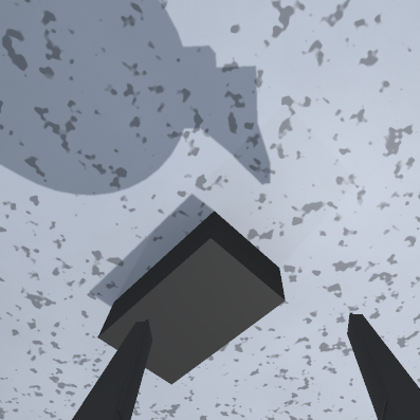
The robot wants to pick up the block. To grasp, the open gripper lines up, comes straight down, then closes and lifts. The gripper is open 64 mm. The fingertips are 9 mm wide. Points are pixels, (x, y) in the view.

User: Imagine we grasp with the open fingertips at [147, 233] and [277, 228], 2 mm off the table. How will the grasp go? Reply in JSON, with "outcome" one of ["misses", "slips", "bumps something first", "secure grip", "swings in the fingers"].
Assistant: {"outcome": "slips"}
